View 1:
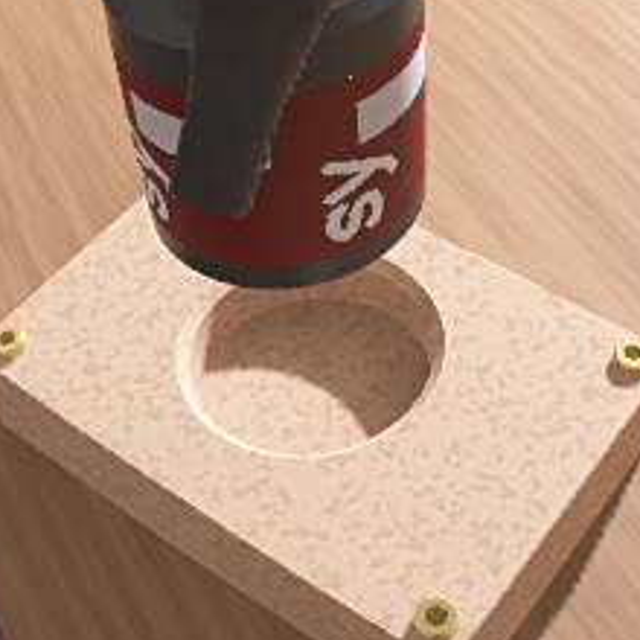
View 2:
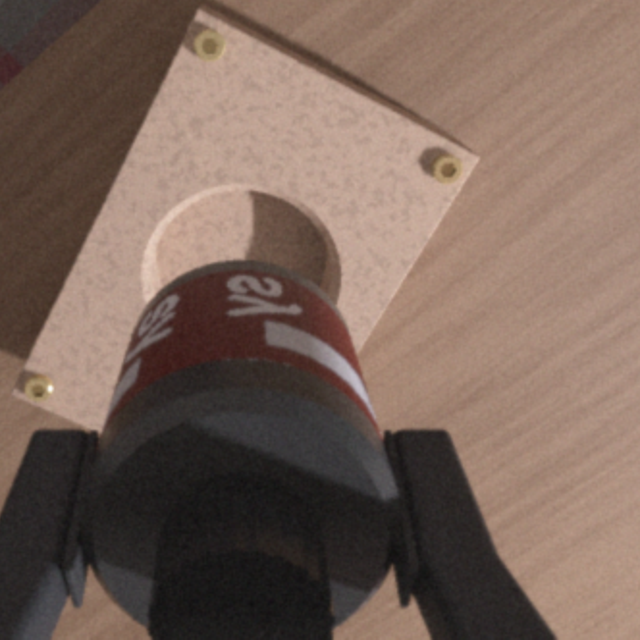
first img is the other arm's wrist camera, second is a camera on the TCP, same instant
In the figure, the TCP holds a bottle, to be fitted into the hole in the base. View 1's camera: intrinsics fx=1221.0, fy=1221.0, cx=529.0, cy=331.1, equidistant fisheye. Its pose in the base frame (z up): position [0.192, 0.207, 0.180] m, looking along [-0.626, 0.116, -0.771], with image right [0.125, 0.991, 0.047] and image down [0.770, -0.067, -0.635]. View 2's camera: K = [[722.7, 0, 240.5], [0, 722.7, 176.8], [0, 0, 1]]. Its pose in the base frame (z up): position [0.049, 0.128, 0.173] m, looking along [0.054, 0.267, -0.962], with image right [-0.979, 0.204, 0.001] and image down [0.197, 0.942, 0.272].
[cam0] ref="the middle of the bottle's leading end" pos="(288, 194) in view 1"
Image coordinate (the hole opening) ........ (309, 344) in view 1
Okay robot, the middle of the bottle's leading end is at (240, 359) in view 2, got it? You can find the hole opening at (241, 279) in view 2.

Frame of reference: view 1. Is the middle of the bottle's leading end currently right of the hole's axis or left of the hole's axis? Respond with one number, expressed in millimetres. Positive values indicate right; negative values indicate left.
0.0
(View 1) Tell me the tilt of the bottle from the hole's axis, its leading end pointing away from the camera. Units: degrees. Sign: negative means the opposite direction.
0
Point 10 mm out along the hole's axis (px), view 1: (303, 305)
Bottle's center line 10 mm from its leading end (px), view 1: (282, 143)
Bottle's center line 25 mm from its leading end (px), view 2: (240, 446)
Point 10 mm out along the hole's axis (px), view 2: (241, 298)
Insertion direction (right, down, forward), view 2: [0.00, -0.27, 0.96]
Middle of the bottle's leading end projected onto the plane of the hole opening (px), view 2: (240, 280)
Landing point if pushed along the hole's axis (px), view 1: (309, 345)
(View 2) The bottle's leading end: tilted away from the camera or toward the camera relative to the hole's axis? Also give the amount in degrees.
0 degrees
